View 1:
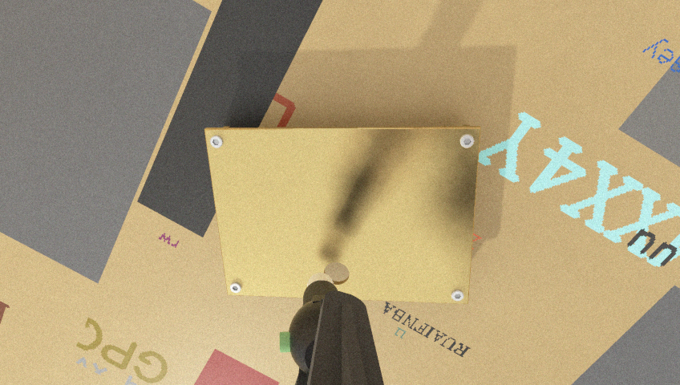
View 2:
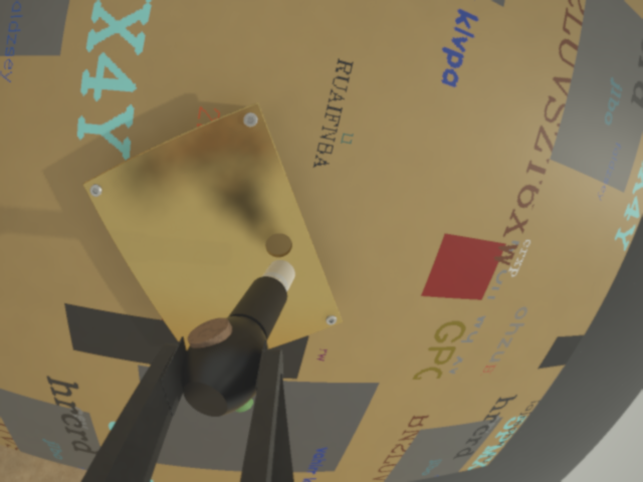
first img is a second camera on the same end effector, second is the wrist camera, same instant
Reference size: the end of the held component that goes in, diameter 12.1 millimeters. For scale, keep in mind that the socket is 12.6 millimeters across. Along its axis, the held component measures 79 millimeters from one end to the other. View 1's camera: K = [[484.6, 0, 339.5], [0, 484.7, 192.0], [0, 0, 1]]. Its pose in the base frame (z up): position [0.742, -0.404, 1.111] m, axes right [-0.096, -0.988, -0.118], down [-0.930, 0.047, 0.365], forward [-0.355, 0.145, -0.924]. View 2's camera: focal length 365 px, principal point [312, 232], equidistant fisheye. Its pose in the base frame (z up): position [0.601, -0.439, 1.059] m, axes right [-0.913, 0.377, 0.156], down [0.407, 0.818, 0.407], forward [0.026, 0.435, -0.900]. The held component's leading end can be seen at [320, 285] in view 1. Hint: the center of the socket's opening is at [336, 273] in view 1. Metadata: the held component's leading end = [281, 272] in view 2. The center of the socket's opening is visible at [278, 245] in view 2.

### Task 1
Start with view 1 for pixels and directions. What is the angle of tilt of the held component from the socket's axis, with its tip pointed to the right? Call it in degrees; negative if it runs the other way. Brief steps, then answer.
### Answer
Tip at [320, 285]
10 mm back along its center line: [320, 291]
If it were straight, that would be at [316, 297]
The difference has a component of 2.3 px to the right
At about 2.27 px/mm, that's 2.3 / 2.27 = 1.0 mm
Its back end leans asin(1.0 / 10) = 6° that way, so its tip points to the left
So: -6
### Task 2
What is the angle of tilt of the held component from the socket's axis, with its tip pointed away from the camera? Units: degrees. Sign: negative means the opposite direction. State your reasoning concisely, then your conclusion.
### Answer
If it were straight, the held component would be seen about 34° from end-on
It's seen about 15° from end-on
Its back end leans 34 - 15 = 19° nearer to the camera, so its tip points further from the camera
So: 19
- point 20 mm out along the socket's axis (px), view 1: [330, 296]
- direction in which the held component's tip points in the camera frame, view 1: [-0.06, -0.08, 1.00]
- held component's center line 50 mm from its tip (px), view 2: [242, 337]
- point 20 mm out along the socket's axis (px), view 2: [282, 266]
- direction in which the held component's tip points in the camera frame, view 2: [0.18, -0.33, 0.93]
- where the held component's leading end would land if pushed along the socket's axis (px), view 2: [279, 257]
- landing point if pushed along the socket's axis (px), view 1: [324, 269]
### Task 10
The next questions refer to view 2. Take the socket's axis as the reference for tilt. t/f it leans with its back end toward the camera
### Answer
true
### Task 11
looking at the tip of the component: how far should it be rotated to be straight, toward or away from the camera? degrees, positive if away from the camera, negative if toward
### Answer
-7°
